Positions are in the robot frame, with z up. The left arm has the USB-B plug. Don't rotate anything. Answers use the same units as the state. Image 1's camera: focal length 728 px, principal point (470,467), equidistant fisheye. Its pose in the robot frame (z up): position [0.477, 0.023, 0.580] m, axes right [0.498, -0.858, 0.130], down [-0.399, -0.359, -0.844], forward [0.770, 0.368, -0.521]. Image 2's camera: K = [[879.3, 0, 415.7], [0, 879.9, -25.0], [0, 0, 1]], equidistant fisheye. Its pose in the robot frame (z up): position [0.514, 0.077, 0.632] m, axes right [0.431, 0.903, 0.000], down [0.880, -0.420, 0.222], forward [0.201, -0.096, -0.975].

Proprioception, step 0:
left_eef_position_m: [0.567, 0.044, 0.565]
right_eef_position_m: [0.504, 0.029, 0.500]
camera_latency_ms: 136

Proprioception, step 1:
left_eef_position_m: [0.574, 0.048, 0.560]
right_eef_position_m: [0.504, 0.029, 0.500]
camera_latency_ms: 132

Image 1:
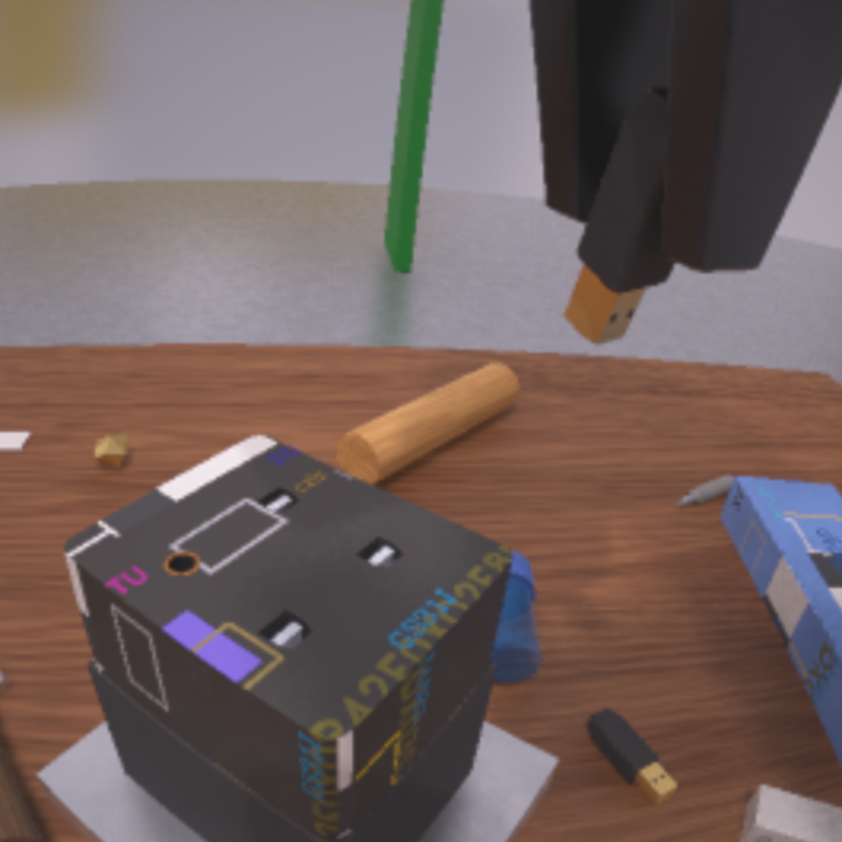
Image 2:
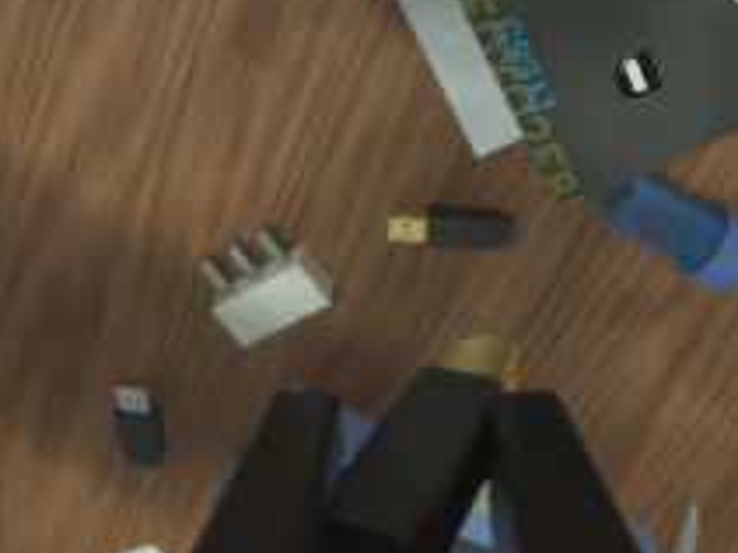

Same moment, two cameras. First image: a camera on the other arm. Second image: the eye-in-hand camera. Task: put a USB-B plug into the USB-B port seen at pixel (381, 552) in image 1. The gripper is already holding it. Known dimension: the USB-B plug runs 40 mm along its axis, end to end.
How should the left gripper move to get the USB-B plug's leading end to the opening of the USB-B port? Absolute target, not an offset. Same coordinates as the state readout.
[0.574, 0.084, 0.497]
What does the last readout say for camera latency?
132 ms
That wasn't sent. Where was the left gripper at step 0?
[0.567, 0.044, 0.565]
